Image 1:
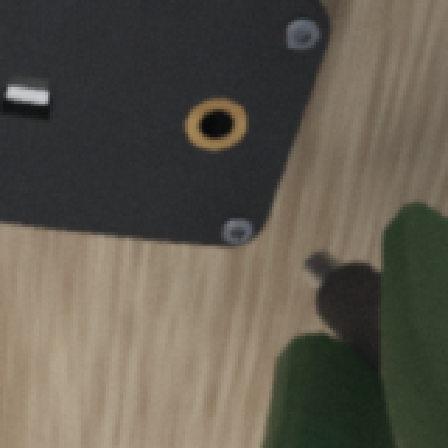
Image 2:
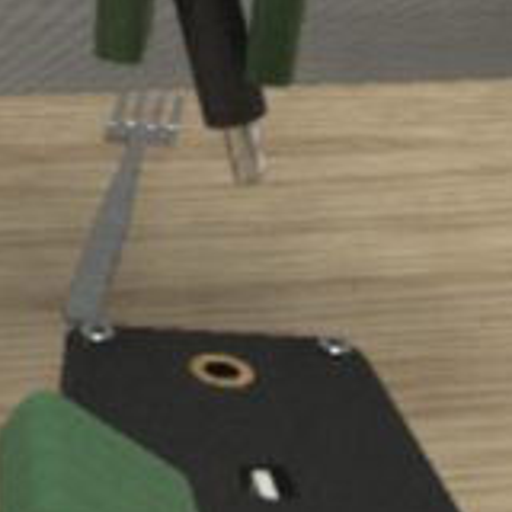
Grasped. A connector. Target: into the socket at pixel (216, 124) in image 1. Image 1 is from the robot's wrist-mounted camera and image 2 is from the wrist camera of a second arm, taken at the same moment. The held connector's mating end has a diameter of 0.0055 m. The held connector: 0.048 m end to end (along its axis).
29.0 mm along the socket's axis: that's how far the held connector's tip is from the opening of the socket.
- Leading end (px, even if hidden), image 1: [317, 265]
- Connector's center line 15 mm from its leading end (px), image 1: [363, 308]
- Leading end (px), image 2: [251, 179]
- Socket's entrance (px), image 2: [221, 370]
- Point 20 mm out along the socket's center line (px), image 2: [237, 258]
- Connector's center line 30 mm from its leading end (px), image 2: [208, 7]
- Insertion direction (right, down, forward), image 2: [-0.08, 0.96, 0.27]
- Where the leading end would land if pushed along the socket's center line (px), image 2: [228, 337]
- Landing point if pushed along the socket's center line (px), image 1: [276, 149]
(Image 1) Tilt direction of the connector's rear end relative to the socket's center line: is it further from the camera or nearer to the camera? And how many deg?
Nearer, 15°
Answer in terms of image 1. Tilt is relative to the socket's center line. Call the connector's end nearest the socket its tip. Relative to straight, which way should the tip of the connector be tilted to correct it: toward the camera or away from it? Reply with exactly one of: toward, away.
toward
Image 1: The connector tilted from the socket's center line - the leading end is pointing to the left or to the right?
Left
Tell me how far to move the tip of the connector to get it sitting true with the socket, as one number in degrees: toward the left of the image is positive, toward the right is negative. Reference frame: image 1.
-14°
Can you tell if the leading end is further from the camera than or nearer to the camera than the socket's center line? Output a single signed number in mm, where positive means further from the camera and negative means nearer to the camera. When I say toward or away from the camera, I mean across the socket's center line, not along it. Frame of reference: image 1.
8.6
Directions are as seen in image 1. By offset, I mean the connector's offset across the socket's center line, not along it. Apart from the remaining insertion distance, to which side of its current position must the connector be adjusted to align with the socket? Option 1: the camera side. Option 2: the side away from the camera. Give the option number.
1
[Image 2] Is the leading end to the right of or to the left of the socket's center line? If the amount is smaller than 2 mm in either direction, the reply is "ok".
ok
